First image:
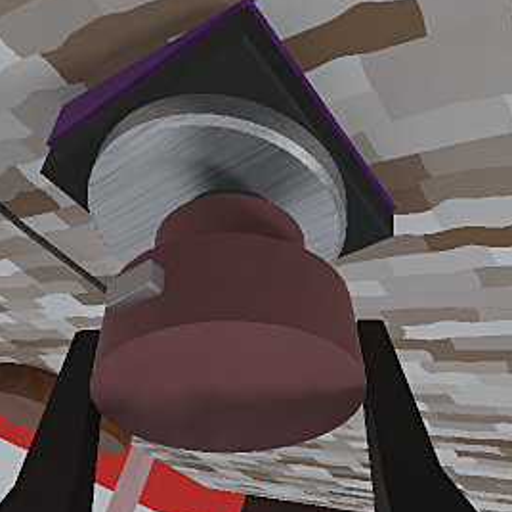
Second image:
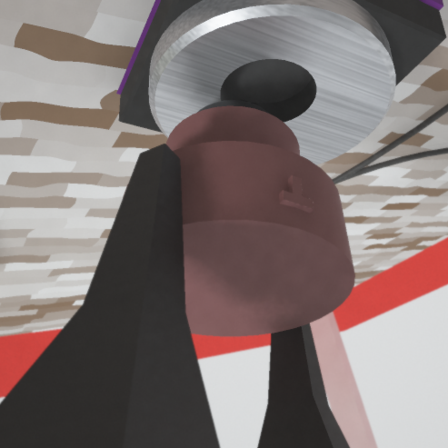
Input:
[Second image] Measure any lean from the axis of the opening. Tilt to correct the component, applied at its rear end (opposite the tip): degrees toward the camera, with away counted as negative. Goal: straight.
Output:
-7°

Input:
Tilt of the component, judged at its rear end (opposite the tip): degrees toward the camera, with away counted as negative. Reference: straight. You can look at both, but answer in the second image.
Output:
7°

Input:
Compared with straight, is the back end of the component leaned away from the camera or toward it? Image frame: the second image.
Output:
Toward the camera

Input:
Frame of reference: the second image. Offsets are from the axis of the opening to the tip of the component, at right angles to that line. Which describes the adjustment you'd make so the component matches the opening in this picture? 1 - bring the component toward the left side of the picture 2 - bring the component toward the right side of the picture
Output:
2

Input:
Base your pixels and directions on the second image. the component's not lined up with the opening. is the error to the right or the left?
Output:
to the left

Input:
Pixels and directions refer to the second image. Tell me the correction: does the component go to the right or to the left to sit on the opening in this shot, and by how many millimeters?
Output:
To the right, 10.8 millimeters

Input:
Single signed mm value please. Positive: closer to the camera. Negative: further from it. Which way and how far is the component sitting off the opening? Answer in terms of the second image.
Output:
-6.3

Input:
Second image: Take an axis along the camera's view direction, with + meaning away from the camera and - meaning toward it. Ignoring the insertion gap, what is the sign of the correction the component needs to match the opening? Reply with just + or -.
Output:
-

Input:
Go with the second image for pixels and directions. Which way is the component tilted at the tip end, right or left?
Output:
Right

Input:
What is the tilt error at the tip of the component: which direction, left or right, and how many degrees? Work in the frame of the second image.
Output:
Right, 2°

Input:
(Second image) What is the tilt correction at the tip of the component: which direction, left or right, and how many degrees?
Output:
Left, 2°
